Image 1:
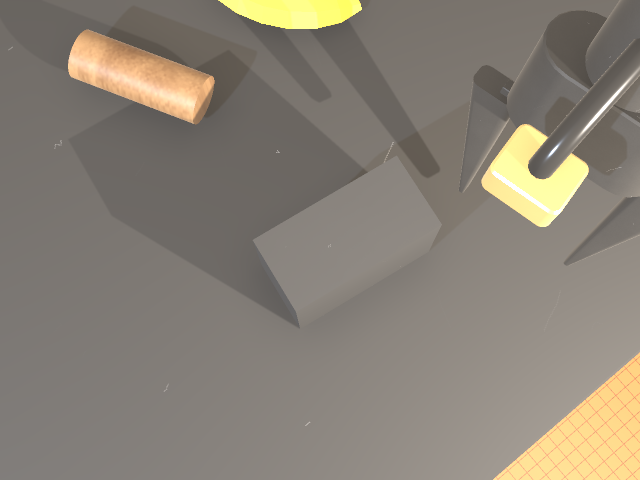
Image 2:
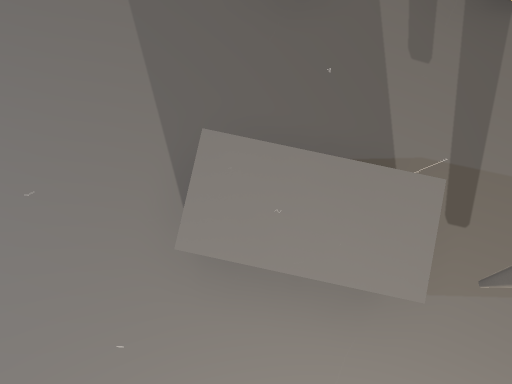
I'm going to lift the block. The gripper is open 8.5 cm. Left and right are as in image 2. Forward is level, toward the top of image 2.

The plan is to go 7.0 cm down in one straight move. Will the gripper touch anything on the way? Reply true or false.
false
